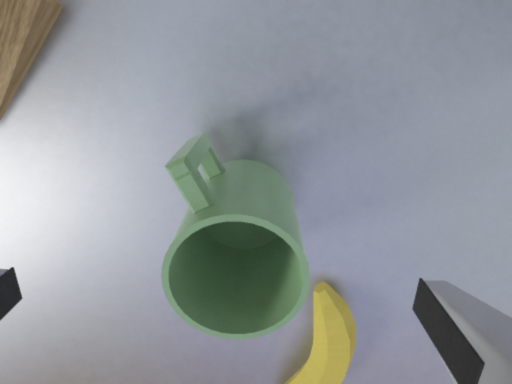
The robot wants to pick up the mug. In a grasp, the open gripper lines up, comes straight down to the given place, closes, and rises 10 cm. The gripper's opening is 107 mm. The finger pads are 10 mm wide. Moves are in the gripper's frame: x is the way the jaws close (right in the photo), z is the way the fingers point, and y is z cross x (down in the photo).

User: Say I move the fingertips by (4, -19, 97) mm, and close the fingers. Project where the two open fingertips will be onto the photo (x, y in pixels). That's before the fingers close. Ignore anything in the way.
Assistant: (143, 136) and (350, 141)

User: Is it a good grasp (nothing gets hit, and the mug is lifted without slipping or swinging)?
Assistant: No
